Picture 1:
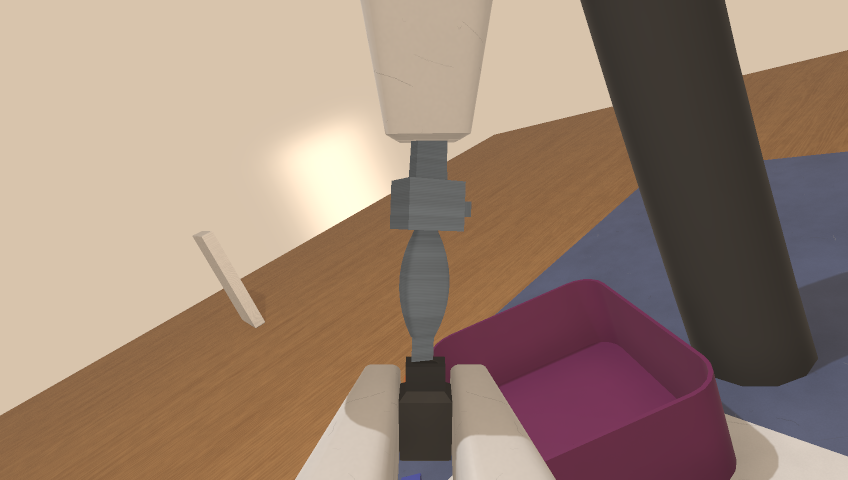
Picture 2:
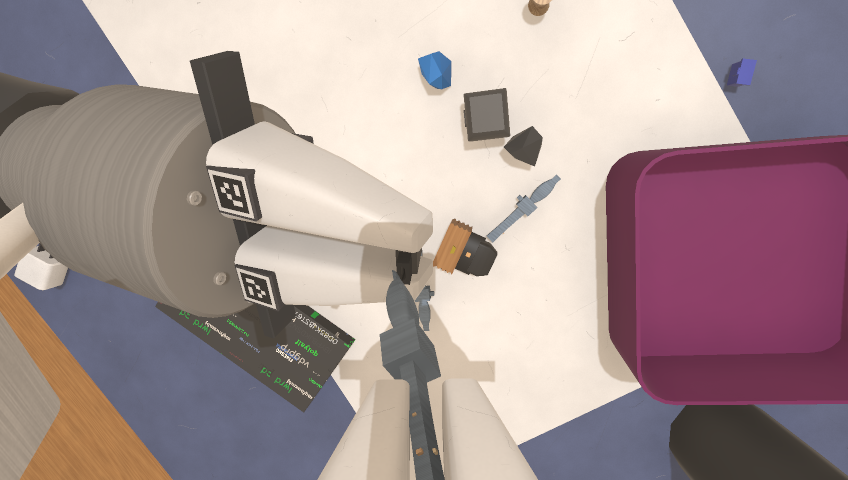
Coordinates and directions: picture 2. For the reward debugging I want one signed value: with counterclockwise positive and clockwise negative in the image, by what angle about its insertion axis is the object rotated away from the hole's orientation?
25°

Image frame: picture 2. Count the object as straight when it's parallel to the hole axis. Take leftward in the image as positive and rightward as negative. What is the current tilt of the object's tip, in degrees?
15°

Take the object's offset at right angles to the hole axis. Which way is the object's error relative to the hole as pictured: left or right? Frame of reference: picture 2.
Left

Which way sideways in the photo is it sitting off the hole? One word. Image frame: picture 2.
left

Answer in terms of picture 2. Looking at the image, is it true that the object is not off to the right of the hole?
Yes
